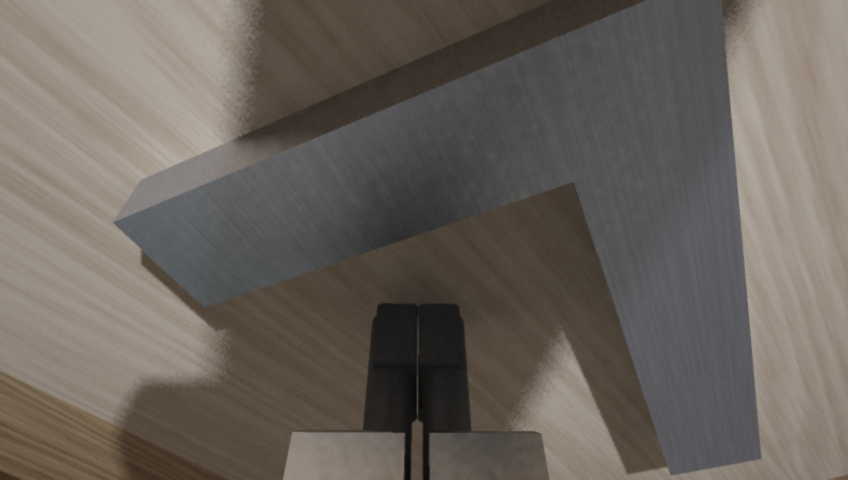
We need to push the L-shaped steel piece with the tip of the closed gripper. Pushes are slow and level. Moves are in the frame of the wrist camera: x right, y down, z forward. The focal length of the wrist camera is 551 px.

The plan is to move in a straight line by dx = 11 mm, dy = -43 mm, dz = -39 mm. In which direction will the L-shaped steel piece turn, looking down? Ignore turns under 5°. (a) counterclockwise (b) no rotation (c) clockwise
c

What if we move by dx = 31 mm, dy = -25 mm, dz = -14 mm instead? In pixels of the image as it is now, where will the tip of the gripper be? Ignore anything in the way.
[561, 229]

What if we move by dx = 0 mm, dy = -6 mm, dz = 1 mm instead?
[418, 309]
